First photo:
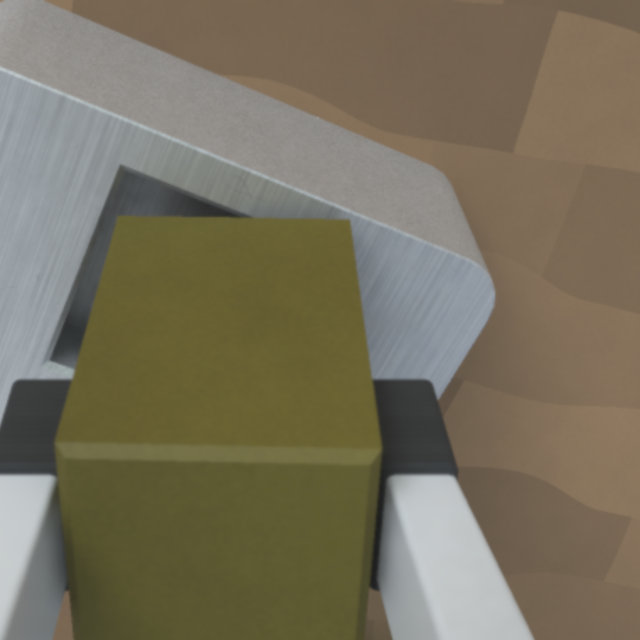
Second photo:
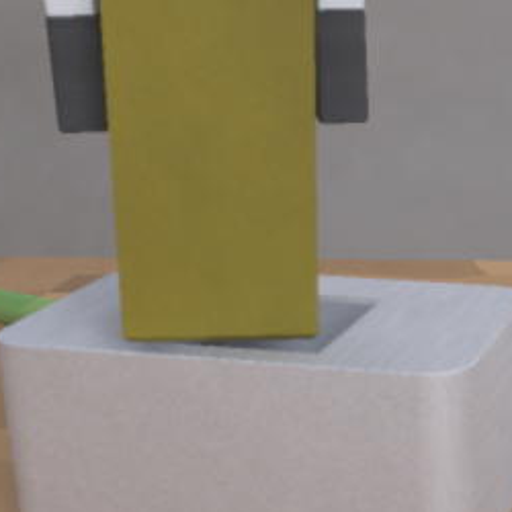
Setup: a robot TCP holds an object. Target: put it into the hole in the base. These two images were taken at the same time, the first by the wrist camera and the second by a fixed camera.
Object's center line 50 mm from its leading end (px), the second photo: (211, 36)
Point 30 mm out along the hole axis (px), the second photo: (248, 155)
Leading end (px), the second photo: (222, 316)
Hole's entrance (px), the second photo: (259, 318)
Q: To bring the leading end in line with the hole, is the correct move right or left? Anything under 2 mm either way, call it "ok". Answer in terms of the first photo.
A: Left
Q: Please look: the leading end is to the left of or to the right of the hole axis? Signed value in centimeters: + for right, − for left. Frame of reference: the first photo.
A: 0.67
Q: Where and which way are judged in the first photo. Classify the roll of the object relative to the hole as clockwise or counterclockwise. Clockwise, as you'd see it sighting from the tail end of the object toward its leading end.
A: Counterclockwise
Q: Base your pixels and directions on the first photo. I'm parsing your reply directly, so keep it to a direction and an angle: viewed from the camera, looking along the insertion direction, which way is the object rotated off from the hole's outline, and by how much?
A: counterclockwise 23°
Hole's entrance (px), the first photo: (190, 312)
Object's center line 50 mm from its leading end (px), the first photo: (221, 515)
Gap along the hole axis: 0.07 cm
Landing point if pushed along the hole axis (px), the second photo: (222, 319)
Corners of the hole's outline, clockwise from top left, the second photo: (130, 338), (210, 289), (377, 299), (314, 351)
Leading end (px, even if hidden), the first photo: (233, 316)
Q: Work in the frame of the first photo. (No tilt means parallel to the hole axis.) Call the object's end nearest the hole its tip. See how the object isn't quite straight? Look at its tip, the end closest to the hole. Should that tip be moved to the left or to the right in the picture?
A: Left
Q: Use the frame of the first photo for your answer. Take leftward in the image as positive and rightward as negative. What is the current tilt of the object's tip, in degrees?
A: -2°
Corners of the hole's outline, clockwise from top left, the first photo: (124, 172), (340, 258), (247, 434), (48, 363)
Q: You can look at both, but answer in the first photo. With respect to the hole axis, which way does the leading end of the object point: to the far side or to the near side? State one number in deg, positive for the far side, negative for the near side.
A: 0
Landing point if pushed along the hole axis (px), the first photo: (233, 314)
